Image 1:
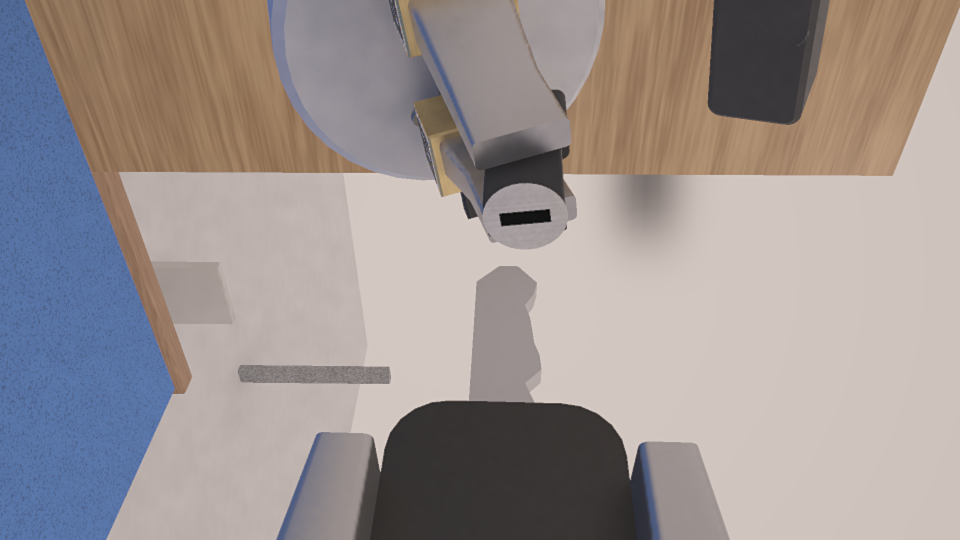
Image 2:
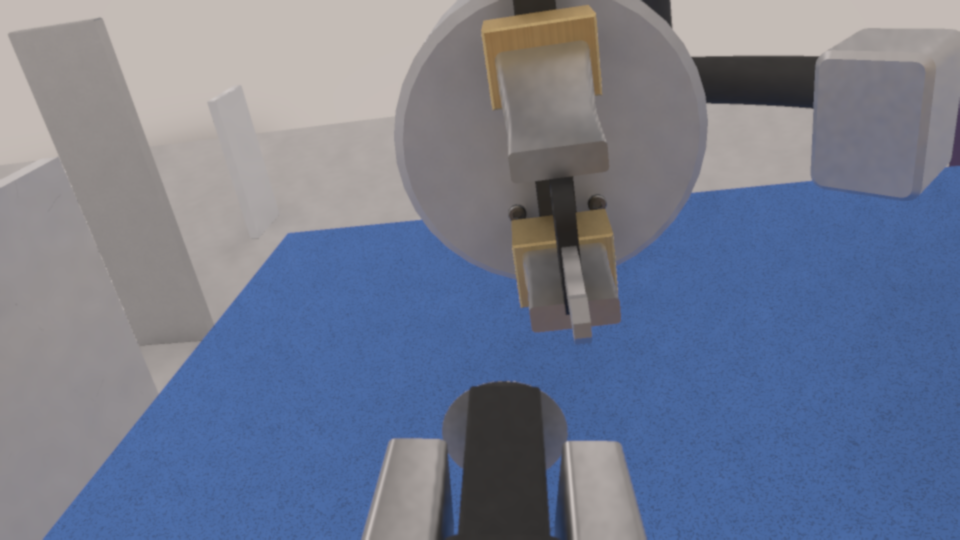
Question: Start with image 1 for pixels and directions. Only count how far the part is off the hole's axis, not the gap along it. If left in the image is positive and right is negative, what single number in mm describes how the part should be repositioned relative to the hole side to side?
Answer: -2 mm
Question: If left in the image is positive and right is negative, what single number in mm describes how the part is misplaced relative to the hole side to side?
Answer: +2 mm
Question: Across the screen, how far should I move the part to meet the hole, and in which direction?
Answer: 2 mm to the right
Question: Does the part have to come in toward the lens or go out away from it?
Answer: out
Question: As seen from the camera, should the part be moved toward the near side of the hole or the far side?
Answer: far
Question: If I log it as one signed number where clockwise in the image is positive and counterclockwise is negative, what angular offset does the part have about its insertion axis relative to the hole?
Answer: 8°
